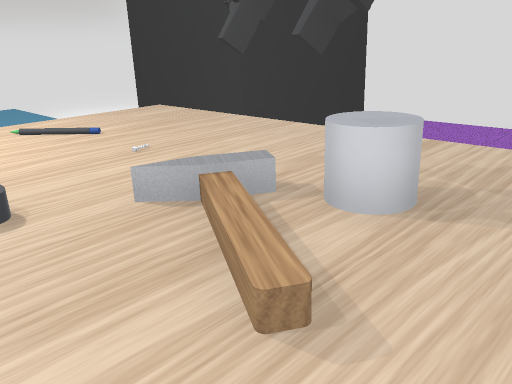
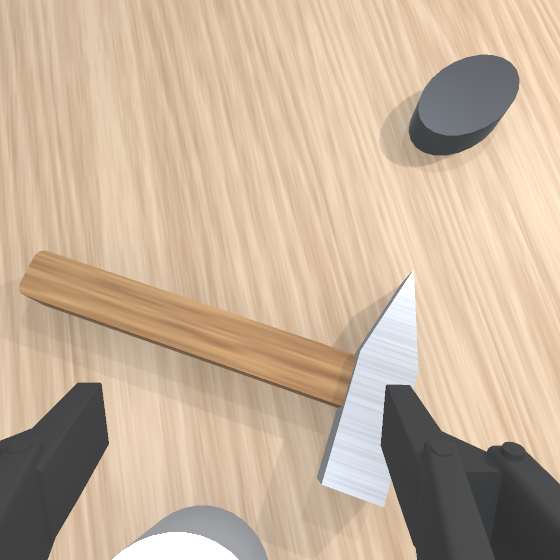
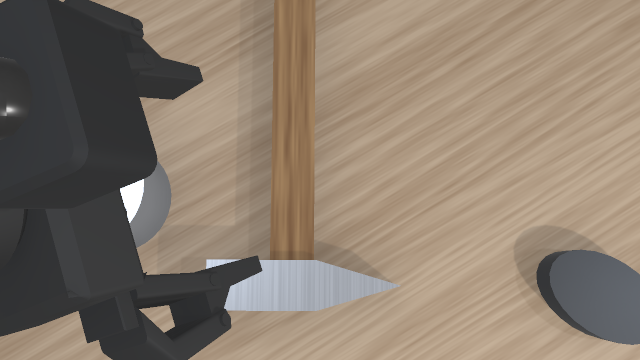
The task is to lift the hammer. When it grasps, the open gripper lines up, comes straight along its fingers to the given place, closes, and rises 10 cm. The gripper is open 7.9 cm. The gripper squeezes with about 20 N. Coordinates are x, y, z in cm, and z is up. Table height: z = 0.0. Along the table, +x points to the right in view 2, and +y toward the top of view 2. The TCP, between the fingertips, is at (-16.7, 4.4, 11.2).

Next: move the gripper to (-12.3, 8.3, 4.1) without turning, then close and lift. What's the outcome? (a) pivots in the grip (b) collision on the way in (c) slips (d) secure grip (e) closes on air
e
